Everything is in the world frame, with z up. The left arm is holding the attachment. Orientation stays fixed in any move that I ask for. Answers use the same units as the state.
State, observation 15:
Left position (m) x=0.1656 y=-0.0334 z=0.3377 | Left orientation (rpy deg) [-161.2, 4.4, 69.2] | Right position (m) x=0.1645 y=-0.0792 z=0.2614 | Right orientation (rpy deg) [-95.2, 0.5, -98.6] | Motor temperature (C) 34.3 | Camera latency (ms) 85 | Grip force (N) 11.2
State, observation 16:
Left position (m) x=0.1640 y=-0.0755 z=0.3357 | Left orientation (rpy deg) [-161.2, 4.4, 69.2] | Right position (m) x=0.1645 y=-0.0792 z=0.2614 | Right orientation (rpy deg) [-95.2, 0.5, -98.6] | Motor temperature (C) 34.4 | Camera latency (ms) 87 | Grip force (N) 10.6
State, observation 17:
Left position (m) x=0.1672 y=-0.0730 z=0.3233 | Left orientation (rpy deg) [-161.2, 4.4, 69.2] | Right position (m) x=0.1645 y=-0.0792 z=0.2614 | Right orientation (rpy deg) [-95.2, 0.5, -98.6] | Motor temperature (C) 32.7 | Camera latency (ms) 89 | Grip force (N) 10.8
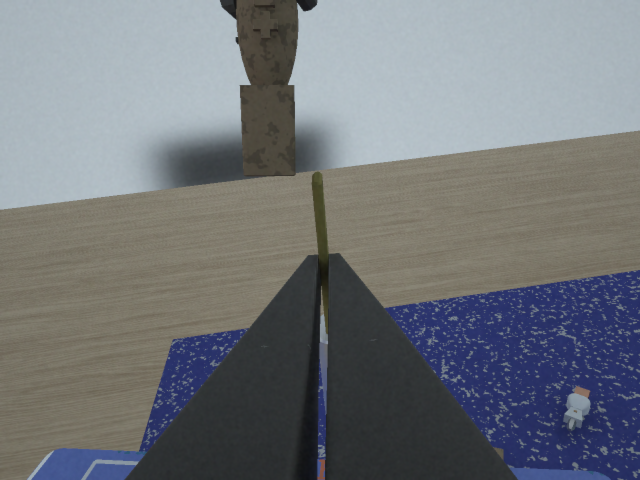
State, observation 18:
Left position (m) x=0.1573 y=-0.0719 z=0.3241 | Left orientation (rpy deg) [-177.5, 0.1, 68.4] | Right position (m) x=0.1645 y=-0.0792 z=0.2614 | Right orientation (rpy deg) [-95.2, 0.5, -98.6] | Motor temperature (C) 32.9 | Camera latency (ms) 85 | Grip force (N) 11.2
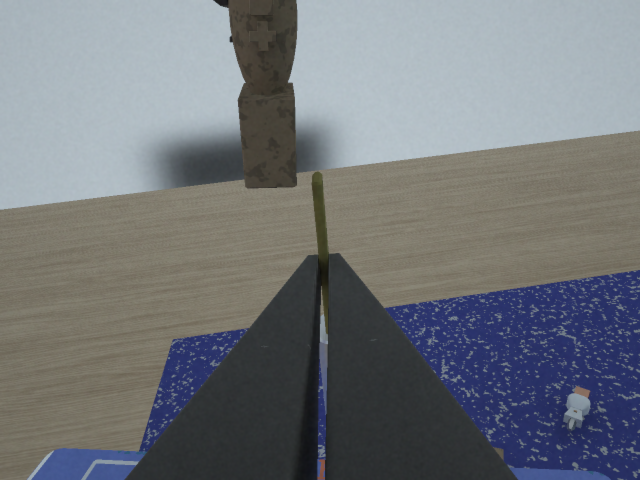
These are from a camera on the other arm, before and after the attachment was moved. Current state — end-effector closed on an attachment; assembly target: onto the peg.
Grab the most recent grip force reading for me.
11.2 N
